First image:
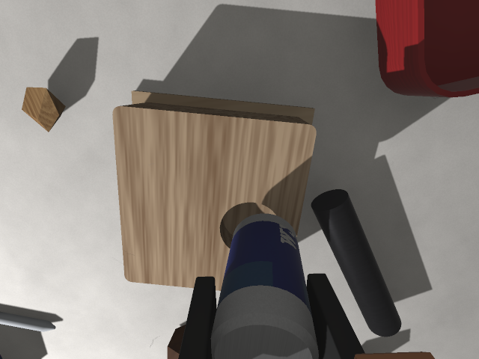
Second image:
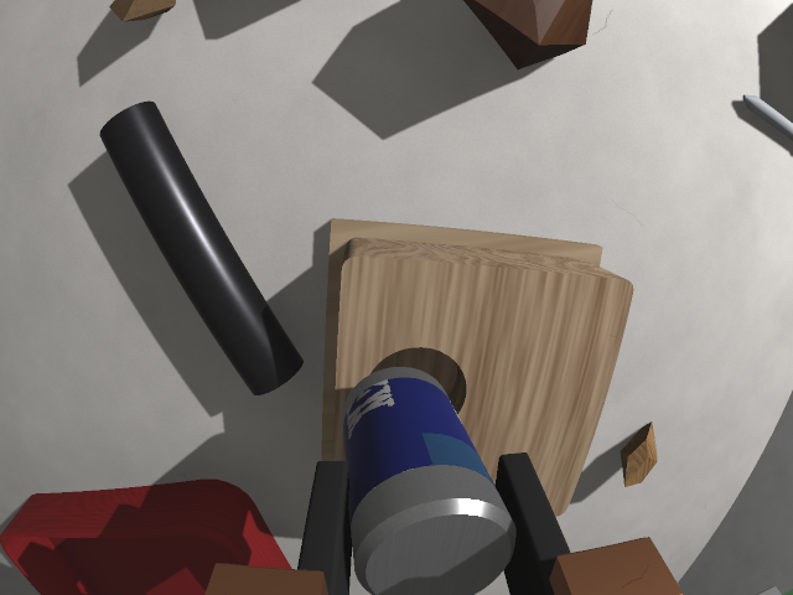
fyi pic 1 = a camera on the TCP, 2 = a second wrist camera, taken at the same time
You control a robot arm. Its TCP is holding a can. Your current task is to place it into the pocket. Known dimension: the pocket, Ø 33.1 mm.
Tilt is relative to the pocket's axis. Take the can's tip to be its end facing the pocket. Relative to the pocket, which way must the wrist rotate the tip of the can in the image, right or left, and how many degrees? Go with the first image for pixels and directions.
Left, 3.4 degrees

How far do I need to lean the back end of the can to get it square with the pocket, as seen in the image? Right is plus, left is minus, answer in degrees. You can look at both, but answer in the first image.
3.4°

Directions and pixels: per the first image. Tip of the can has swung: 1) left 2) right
2

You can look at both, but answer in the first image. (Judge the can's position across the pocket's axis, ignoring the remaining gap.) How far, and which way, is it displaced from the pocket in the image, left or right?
7 mm right
